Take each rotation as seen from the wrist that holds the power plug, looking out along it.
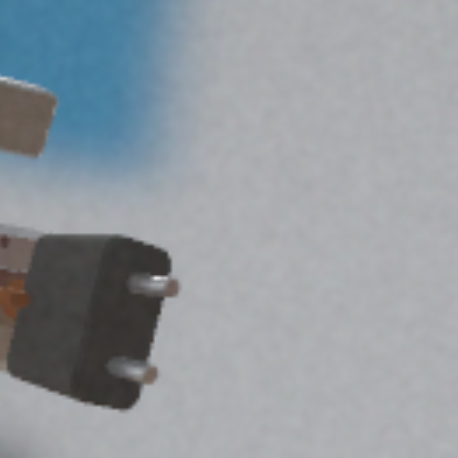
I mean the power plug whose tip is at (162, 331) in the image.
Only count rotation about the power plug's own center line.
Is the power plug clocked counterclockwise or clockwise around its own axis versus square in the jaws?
Counterclockwise

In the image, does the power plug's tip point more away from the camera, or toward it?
Toward

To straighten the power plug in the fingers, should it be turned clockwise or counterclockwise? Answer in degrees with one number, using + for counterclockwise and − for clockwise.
-7
